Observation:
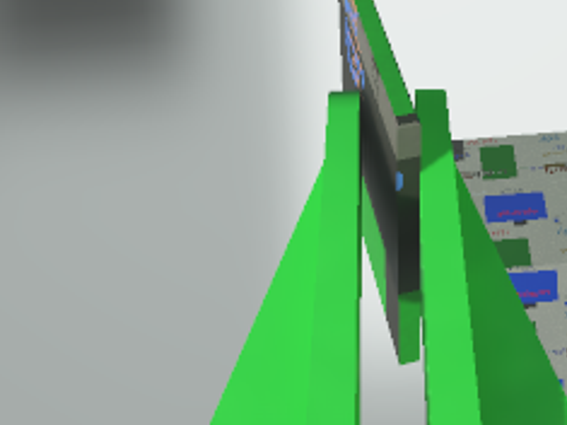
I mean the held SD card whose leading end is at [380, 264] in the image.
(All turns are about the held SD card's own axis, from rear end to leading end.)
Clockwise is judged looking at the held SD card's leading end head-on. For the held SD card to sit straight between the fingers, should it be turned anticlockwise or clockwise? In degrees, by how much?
13° anticlockwise
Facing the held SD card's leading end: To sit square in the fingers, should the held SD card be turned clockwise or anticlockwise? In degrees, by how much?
13° anticlockwise
